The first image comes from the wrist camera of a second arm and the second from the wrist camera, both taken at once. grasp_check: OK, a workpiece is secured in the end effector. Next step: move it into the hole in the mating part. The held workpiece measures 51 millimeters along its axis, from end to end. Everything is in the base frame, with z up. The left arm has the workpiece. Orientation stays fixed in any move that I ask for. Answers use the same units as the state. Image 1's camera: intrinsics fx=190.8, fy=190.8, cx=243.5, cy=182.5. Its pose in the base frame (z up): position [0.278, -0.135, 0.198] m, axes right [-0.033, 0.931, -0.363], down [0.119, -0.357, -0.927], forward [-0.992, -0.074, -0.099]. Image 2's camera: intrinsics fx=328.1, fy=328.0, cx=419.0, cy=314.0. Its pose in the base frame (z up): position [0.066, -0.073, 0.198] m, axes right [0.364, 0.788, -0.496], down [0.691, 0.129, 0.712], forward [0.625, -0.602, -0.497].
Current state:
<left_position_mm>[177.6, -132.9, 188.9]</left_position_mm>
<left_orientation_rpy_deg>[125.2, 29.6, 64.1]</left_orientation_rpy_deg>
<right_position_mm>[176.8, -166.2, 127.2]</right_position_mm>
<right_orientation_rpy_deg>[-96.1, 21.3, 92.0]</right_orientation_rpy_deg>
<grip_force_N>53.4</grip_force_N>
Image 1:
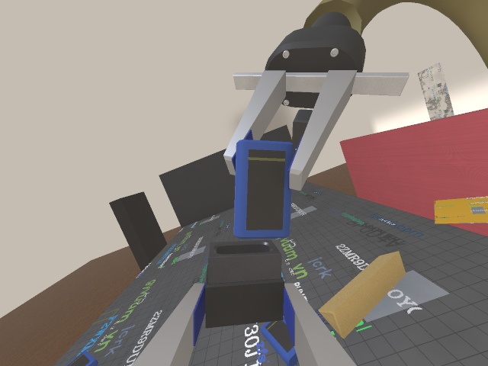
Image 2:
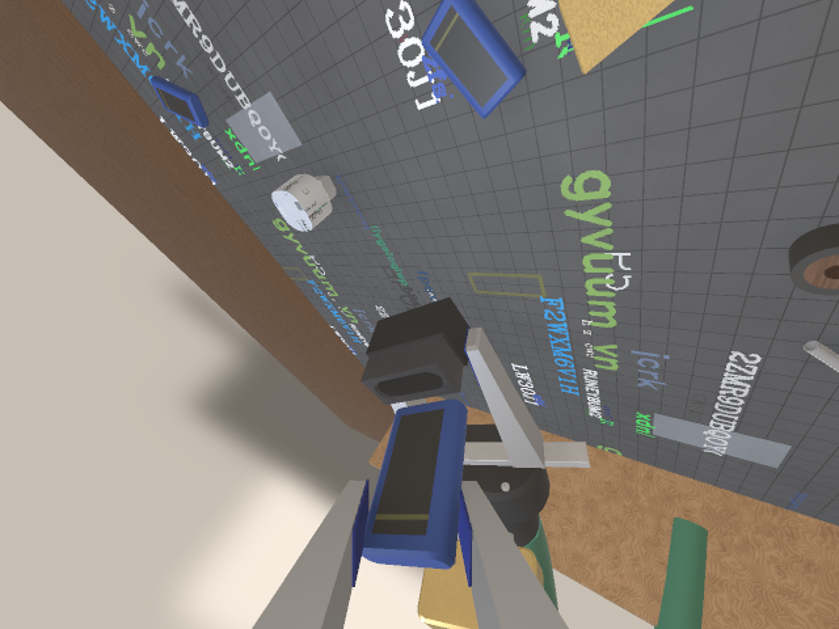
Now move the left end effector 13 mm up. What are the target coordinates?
[177.6, -132.9, 201.9]
